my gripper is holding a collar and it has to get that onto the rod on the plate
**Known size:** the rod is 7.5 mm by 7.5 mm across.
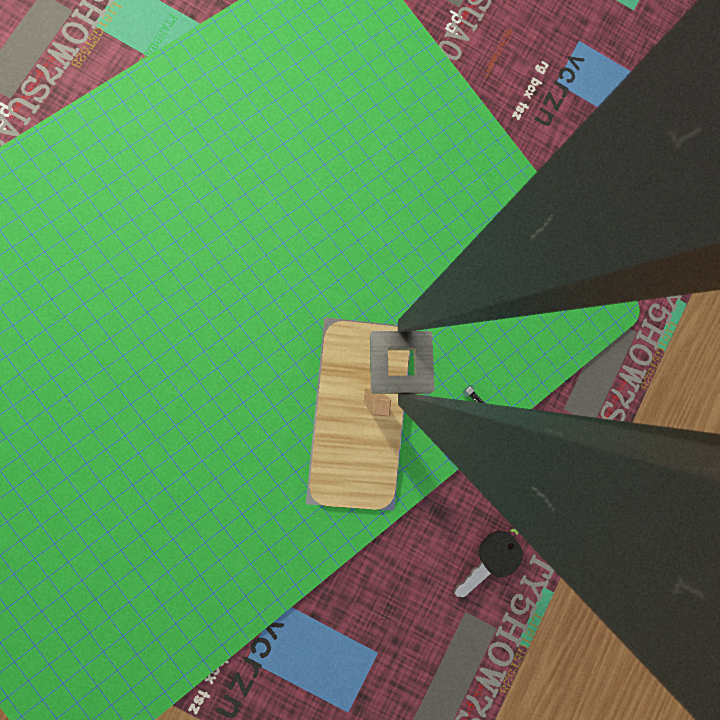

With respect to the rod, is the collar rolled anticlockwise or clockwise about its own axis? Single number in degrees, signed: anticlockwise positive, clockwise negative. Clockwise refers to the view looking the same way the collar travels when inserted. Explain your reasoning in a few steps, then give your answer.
Across its leading end, its midline runs from [370, 363] to [430, 363]
Matched to the rod, that would run from [370, 360] to [430, 366]
So it's rolled about 6° anticlockwise
Answer: +6
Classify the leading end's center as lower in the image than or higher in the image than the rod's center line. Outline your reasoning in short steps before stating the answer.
Leading end at [400, 363], rod at [382, 407]
Gap along the axis ≈ 50.6 mm
Pushed straight on, it lands at [381, 361]
Its miss has a component of 46.4 px toward the top of the picture
Scale that way ≈ 2.29 px/mm
Offset = 46.4 / 2.29 = 20.3 mm
Answer: Higher
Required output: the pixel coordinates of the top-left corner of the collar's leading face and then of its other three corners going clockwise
[369, 334], [429, 334], [431, 394], [370, 394]
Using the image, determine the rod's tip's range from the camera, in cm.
19.0 cm
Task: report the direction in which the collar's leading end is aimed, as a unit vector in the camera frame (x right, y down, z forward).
[-0.05, 0.19, 0.98]
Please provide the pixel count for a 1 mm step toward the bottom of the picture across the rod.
2.3
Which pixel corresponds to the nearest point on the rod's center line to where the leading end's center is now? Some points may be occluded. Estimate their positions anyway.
[401, 427]
